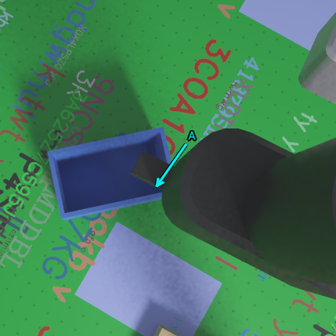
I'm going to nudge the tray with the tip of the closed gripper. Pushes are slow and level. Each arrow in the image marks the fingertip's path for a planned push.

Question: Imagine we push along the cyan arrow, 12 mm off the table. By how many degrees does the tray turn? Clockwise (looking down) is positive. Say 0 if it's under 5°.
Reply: 18
